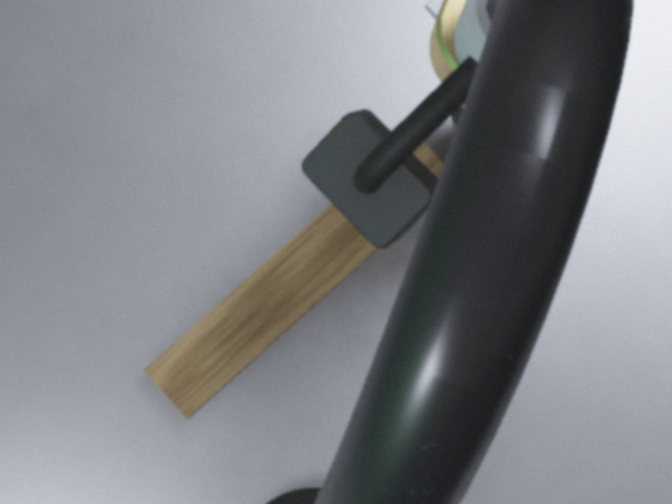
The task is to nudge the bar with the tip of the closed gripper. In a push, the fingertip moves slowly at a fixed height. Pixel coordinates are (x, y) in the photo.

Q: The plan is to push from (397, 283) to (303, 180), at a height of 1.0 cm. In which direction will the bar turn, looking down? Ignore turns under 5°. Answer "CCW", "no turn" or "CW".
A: CCW
